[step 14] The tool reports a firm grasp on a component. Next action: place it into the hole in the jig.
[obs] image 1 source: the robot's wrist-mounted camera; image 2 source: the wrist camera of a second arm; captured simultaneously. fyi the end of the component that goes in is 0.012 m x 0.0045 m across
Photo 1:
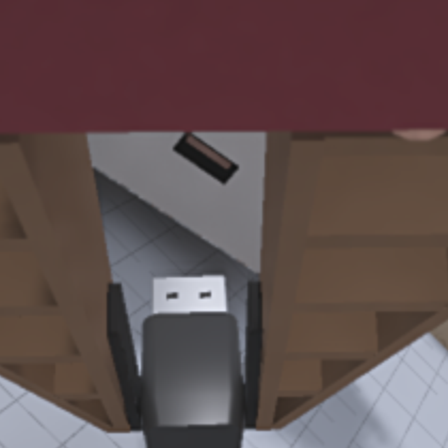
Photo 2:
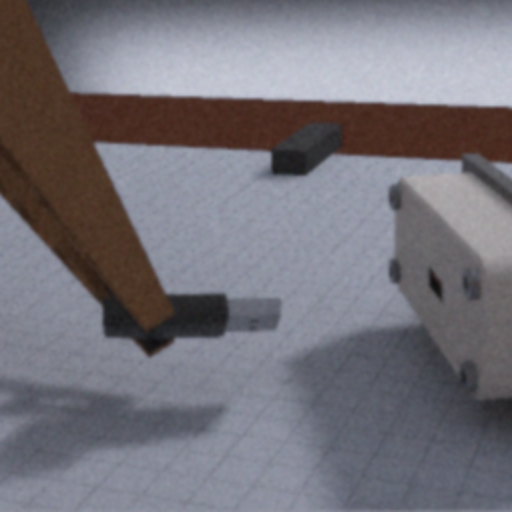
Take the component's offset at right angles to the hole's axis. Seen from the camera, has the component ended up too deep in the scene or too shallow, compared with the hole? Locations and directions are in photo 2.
Too deep

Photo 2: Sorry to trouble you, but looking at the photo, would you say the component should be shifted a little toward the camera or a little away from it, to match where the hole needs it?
toward

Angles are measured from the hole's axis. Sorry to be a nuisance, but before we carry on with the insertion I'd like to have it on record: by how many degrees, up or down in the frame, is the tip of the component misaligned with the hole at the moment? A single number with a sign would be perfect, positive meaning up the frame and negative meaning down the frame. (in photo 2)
-3°

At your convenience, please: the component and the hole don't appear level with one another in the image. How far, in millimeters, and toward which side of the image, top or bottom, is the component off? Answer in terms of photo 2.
Toward the bottom, 4.5 mm

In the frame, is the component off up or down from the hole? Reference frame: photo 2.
down

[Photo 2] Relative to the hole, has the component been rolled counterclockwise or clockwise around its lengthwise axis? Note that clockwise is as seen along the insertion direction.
counterclockwise

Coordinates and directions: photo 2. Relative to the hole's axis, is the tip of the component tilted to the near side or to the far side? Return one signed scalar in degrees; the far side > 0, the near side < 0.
+1

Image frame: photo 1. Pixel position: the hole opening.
(206,158)

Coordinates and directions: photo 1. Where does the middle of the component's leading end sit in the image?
(188,288)

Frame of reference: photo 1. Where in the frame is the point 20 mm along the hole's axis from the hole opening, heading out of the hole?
(206,215)

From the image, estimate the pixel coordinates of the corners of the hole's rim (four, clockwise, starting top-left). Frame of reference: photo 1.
(187,129), (240,166), (224,185), (171,149)

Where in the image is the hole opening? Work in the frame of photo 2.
(435,283)

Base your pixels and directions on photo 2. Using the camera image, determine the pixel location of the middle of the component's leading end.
(278,314)

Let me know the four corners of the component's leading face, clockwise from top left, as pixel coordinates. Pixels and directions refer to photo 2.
(280,296), (281,316), (275,331), (274,313)

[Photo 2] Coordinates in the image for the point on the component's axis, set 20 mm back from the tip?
(190,316)

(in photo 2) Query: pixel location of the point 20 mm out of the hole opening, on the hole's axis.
(349,289)

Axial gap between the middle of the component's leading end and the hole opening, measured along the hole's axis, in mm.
36.4 mm

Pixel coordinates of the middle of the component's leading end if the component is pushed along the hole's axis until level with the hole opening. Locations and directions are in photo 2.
(434,303)

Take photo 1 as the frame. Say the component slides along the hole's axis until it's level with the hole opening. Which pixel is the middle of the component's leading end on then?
(190,176)
